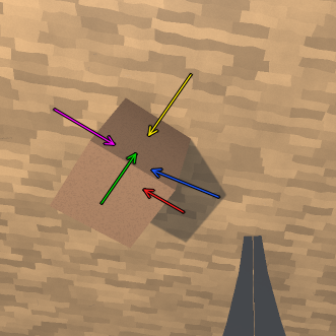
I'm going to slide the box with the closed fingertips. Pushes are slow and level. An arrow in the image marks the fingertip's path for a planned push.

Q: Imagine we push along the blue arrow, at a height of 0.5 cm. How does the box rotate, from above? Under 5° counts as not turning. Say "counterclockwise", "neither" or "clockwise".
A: clockwise
